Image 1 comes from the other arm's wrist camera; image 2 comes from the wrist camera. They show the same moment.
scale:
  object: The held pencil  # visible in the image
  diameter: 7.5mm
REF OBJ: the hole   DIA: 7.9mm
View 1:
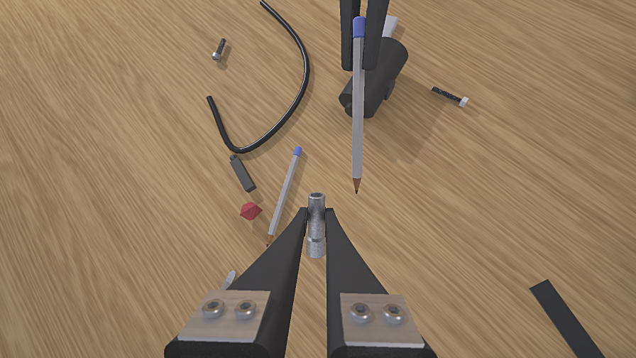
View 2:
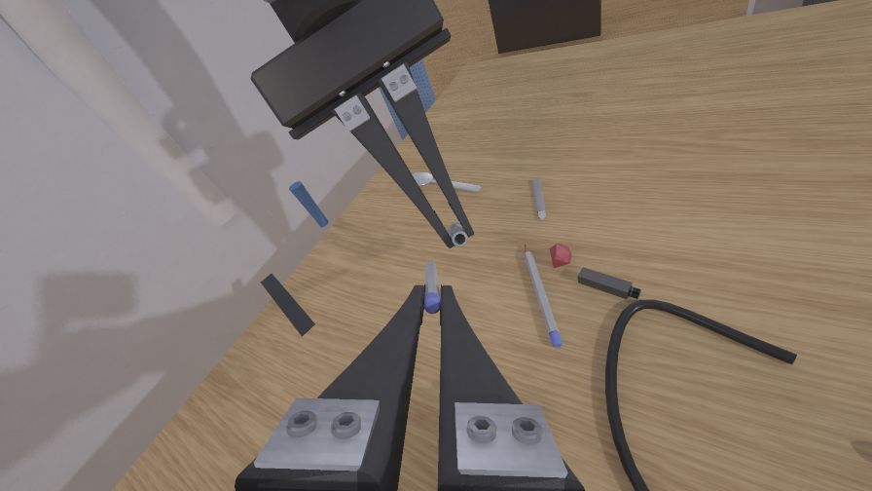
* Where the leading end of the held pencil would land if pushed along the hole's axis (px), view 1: (356, 194)
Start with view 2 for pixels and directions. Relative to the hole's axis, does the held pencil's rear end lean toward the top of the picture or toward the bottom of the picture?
Up
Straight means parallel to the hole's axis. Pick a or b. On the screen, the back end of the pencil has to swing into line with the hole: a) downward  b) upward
a
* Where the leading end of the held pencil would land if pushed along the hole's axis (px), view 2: (430, 261)
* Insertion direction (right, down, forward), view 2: [0.00, -0.18, 0.98]
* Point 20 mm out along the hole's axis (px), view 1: (316, 166)
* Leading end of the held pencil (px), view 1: (356, 193)
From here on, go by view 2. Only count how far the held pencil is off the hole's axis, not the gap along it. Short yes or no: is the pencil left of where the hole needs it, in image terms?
Yes
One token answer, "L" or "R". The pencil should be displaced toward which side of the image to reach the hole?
R
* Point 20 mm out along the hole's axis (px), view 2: (462, 243)
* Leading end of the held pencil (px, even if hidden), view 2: (430, 261)
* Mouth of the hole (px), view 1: (316, 194)
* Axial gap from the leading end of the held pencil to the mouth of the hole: 0 mm
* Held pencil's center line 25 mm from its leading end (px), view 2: (430, 268)
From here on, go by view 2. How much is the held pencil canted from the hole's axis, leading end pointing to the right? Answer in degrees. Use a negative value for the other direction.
-1.5
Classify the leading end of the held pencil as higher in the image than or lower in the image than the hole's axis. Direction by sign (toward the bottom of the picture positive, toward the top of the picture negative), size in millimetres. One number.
17
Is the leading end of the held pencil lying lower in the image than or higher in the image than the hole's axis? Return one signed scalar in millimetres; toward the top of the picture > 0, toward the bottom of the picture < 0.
-17
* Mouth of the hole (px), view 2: (460, 239)
